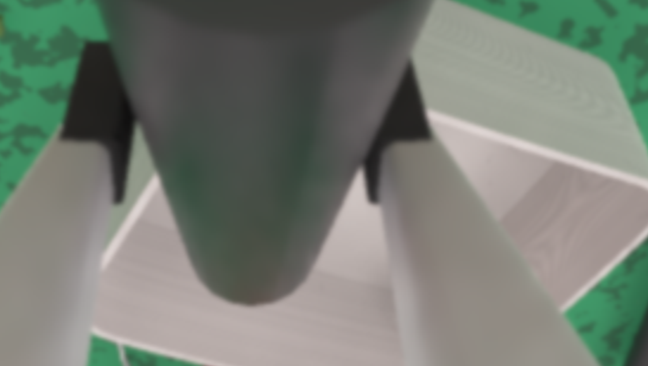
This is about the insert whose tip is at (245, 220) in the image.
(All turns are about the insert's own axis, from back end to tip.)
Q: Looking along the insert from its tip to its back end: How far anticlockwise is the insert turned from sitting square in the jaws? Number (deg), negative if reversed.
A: -17
